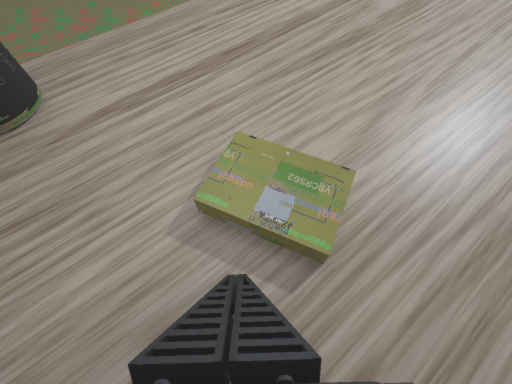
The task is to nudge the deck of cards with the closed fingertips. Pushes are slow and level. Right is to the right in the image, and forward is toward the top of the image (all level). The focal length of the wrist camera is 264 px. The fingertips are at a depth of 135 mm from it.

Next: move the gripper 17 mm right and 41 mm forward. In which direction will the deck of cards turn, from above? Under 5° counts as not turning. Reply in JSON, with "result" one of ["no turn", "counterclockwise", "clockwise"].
{"result": "no turn"}

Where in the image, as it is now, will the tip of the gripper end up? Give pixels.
(268, 208)

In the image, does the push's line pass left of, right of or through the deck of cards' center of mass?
Through it

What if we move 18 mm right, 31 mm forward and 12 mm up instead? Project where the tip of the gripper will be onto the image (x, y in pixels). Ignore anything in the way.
(270, 215)

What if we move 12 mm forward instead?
(238, 256)
